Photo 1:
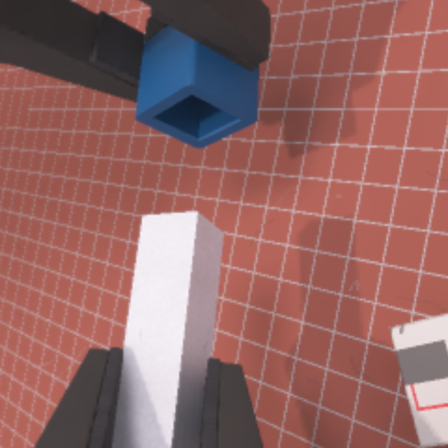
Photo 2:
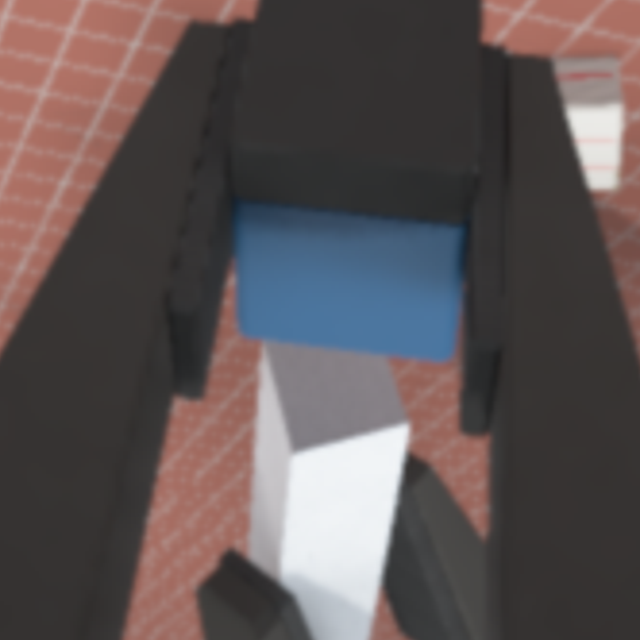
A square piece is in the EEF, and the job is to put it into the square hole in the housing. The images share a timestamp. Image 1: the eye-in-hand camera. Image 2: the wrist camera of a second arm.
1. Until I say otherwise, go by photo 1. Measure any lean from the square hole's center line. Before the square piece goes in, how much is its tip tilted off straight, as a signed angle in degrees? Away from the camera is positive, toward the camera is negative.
-2.0°
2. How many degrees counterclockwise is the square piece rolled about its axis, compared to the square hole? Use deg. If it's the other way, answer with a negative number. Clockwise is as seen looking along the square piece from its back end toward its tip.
-23.1
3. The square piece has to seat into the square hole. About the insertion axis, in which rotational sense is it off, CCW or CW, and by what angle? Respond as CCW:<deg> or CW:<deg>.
CW:23.1
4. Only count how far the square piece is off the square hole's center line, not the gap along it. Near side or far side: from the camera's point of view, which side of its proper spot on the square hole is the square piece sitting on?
Far side
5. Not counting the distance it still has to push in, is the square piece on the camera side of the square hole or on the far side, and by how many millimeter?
On the far side, 2 mm.
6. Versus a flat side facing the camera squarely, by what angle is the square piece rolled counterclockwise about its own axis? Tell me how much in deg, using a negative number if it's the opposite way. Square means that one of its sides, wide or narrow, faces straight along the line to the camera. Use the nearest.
+29.4
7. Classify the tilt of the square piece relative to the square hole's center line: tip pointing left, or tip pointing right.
Right
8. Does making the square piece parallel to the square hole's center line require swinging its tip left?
Yes
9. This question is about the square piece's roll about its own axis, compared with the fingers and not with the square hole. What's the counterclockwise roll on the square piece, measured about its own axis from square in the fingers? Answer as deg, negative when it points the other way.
+27.3
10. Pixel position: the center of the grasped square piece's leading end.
[183, 224]
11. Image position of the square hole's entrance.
[195, 119]
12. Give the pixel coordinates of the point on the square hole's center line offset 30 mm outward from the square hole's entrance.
[185, 247]
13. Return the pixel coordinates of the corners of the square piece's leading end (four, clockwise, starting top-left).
[142, 215], [197, 211], [223, 232], [171, 235]
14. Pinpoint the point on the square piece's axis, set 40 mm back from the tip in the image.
[159, 423]
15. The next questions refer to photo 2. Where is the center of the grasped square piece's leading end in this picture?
[334, 381]
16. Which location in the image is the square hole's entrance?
[354, 250]
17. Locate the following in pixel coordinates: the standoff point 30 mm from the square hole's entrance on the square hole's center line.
[347, 414]
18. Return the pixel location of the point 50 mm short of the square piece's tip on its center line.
[307, 591]
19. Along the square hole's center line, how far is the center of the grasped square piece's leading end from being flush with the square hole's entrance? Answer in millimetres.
24 mm
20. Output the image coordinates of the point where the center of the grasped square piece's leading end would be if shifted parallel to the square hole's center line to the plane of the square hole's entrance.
[338, 245]
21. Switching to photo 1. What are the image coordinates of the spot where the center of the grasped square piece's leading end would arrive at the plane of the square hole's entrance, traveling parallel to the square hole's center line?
[192, 122]
